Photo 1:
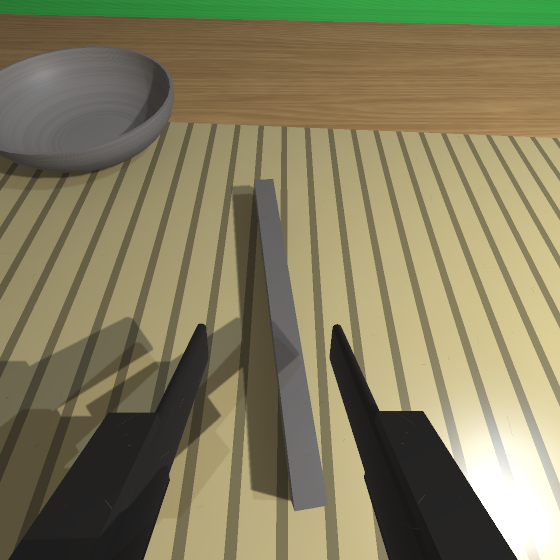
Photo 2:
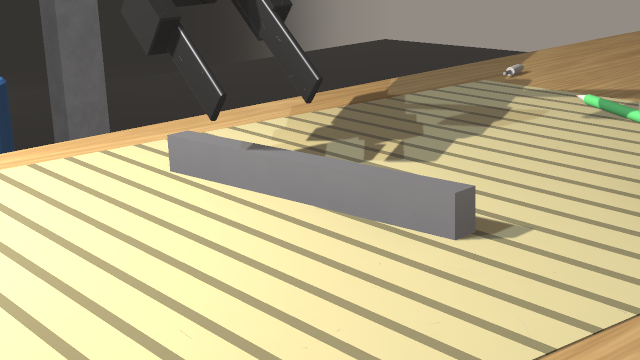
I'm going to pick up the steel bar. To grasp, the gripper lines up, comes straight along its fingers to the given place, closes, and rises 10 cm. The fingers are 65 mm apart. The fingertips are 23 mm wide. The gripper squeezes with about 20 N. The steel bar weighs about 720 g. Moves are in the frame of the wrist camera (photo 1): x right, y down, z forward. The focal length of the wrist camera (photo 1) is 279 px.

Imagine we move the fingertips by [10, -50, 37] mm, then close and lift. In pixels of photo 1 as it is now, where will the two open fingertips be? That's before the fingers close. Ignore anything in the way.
[237, 253] and [335, 255]

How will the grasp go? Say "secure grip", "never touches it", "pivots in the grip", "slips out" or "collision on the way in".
never touches it

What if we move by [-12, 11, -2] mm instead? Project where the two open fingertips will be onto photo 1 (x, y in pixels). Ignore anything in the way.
[183, 363] and [308, 363]

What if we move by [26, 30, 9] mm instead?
[259, 391] and [373, 391]
